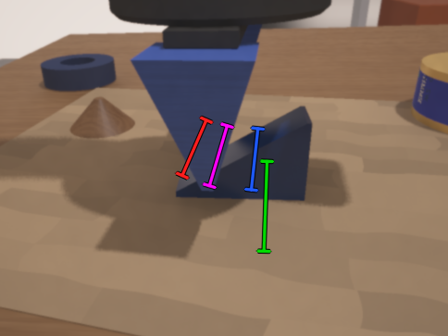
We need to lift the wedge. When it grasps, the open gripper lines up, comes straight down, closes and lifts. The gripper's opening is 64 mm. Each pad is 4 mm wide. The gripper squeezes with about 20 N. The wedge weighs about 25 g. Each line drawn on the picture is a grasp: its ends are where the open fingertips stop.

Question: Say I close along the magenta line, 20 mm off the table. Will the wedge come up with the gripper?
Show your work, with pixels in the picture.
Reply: Open fingertips: (209, 185) and (227, 125)
Way in: clear.
Between the pads: nothing. They close 3 mm short of it.
Answer: No.
